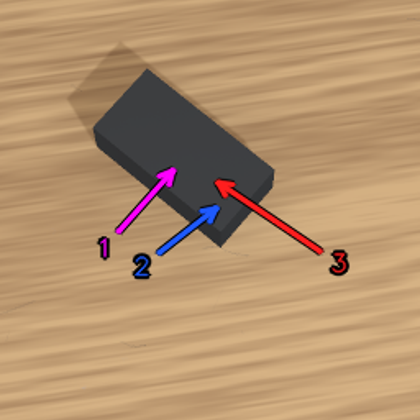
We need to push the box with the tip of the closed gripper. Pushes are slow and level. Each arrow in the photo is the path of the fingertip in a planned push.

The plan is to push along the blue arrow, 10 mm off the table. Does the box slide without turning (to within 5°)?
No
